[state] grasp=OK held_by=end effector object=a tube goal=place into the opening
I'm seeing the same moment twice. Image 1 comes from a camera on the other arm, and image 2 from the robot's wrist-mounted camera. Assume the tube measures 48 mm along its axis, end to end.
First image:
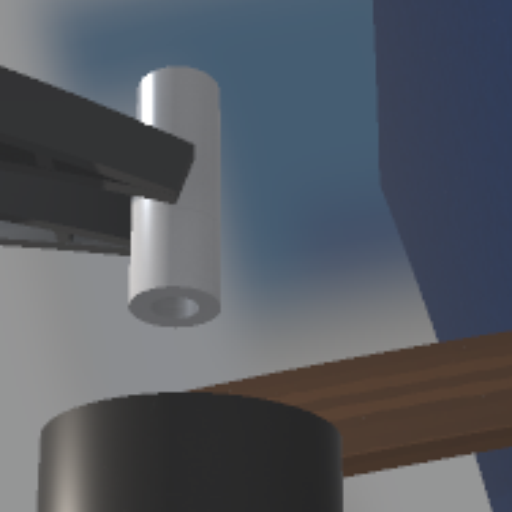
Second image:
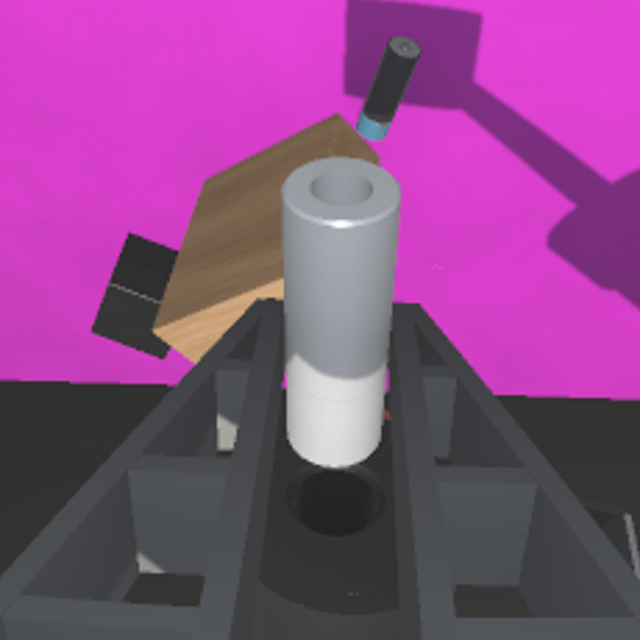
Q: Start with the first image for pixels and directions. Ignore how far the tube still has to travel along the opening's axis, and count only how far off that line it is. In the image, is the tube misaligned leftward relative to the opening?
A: Yes
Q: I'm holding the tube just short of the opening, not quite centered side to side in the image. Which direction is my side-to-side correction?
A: Rightward.
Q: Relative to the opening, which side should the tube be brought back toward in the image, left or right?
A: Right
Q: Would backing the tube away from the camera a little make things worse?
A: Yes
